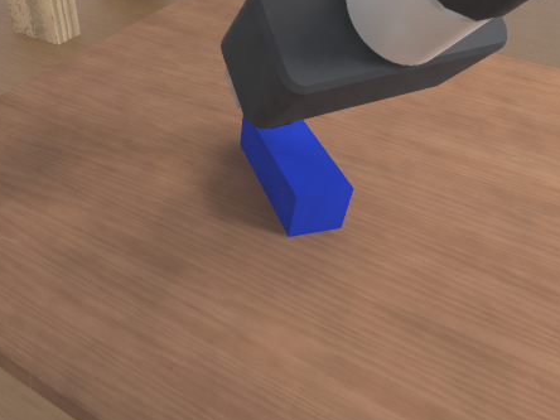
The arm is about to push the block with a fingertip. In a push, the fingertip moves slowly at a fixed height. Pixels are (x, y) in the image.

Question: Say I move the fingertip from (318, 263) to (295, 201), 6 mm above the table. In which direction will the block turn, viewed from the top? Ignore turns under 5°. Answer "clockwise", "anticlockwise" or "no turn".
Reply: no turn
